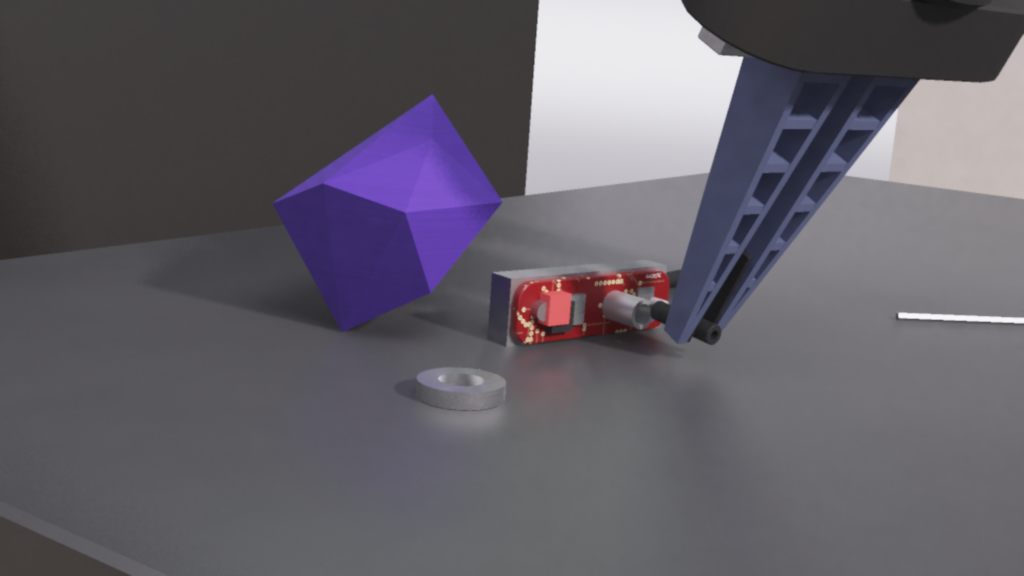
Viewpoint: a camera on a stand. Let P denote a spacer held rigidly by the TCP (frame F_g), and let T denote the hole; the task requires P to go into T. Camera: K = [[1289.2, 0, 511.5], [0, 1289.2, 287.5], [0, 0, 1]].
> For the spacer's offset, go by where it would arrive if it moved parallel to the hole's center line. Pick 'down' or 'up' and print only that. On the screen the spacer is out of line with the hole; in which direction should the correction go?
down
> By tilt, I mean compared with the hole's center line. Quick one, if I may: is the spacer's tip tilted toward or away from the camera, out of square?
Toward
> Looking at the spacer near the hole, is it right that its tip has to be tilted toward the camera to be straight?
No
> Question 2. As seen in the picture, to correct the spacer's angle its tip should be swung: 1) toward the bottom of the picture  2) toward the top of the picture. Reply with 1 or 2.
1
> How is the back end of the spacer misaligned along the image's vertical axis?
Tilted down
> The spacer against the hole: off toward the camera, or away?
away
